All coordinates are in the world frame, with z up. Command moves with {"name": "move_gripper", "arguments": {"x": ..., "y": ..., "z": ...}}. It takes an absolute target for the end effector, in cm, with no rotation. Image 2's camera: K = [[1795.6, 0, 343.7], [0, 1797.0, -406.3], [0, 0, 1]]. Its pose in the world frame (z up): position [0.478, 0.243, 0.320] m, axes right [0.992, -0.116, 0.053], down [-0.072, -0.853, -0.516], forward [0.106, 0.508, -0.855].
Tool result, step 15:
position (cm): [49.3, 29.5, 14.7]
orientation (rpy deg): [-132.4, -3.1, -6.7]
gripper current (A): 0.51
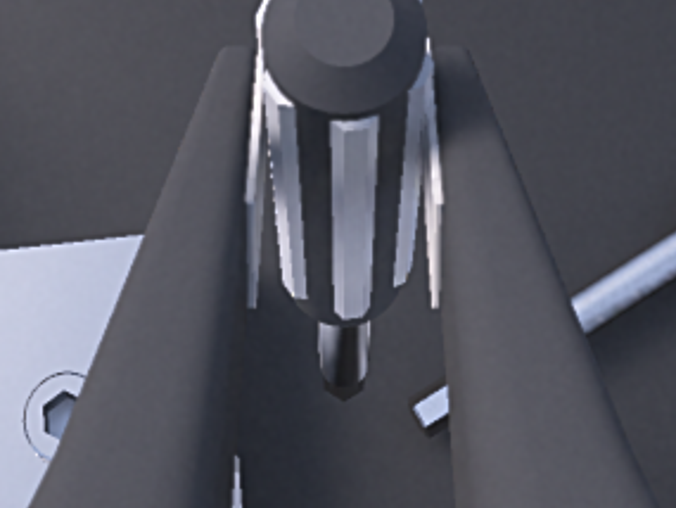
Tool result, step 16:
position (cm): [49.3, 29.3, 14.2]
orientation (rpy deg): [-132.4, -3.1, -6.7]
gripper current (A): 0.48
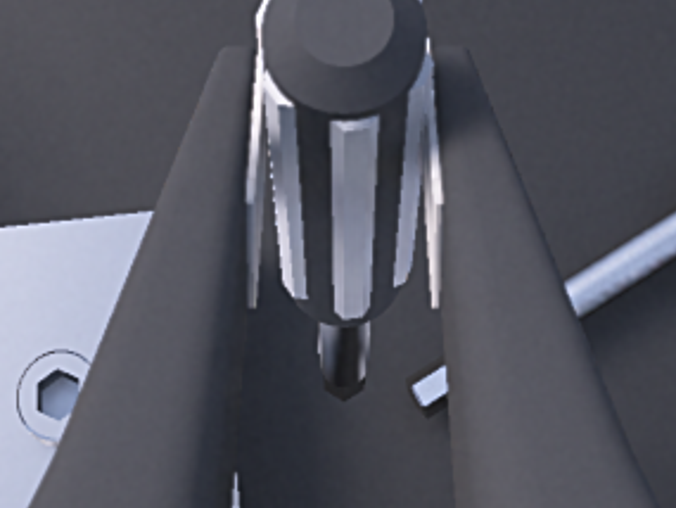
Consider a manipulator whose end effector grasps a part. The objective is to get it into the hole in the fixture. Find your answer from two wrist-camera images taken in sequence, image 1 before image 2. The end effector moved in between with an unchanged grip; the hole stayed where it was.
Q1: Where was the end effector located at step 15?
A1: [49.3, 29.5, 14.7]
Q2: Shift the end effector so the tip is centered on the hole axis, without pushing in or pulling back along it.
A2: {"name": "move_gripper", "arguments": {"x": 45.1, "y": 29.6, "z": 14.2}}
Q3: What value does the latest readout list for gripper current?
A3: 0.48 A
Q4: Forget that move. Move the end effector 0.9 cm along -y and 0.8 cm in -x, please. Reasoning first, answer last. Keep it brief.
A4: Now at [49.3, 29.3, 14.2]
Move by [-0.8, -0.9, 0.0]
x: 49.3 - 0.8 = 48.5
y: 29.3 - 0.9 = 28.4
z: 14.2 + 0.0 = 14.2
So: {"name": "move_gripper", "arguments": {"x": 48.5, "y": 28.4, "z": 14.2}}
